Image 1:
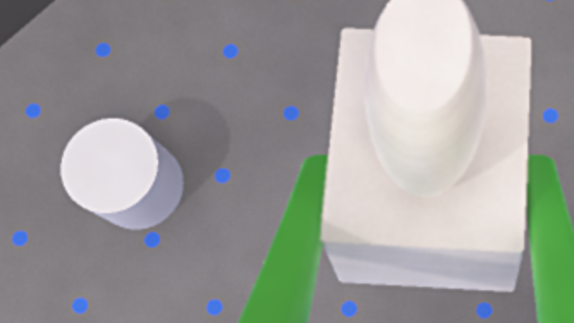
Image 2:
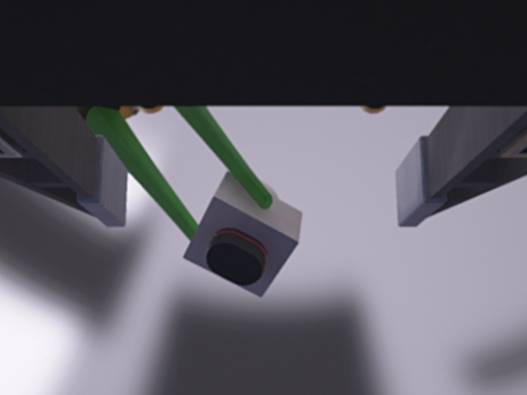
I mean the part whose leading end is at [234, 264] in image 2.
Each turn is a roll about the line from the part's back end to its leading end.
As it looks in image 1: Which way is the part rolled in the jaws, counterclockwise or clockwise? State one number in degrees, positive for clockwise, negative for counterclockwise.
3
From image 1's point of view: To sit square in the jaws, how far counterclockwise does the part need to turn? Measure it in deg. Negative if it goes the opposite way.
3
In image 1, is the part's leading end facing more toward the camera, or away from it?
away
